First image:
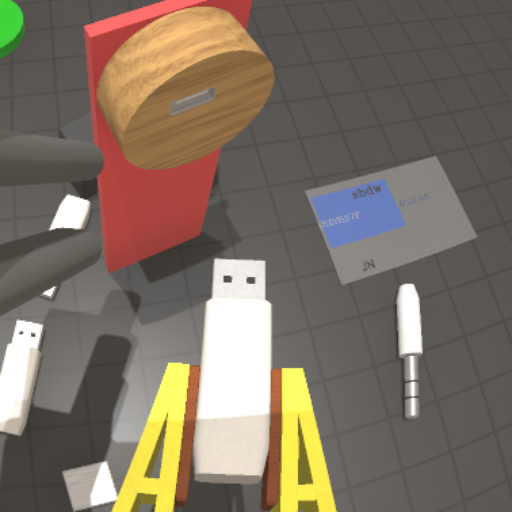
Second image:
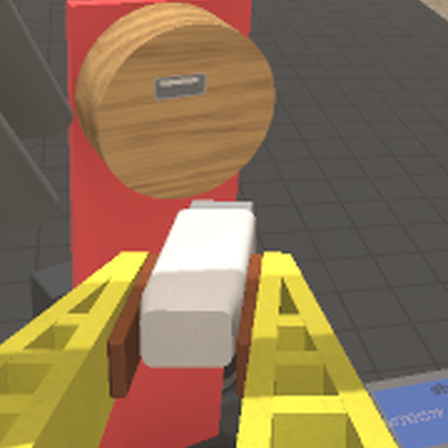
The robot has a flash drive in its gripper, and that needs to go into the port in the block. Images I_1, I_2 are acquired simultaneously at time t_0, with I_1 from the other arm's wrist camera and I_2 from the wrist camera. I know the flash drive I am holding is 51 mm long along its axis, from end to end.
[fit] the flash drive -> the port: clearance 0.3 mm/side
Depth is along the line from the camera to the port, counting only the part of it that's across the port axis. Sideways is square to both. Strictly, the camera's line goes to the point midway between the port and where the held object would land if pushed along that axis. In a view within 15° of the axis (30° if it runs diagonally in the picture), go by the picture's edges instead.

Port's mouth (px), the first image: (193, 100)
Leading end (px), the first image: (239, 264)
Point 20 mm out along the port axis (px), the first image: (232, 161)
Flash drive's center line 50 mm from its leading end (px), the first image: (228, 474)
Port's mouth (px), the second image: (180, 86)
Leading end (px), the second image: (222, 211)
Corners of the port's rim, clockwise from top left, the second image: (156, 79), (205, 73), (204, 93), (155, 99)
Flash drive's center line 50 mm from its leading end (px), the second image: (187, 335)
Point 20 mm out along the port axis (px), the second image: (217, 119)
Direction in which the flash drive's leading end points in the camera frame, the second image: [-0.03, -0.23, 0.97]
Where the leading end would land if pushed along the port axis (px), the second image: (146, 128)
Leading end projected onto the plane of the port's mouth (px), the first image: (162, 133)
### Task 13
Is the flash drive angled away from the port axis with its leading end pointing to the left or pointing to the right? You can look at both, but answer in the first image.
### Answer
Right
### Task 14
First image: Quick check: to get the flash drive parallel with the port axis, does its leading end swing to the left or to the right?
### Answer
Left
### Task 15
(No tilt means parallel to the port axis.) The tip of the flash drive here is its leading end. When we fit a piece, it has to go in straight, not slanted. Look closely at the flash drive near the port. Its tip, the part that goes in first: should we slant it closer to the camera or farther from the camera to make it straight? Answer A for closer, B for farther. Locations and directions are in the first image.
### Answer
A
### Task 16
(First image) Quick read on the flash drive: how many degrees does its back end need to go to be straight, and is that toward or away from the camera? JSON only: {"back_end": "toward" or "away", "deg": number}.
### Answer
{"back_end": "away", "deg": 24}
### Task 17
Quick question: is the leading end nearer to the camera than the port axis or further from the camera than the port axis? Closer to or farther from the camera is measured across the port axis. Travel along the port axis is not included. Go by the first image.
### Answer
Further
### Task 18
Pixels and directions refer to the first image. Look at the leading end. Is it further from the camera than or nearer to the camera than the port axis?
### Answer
Further
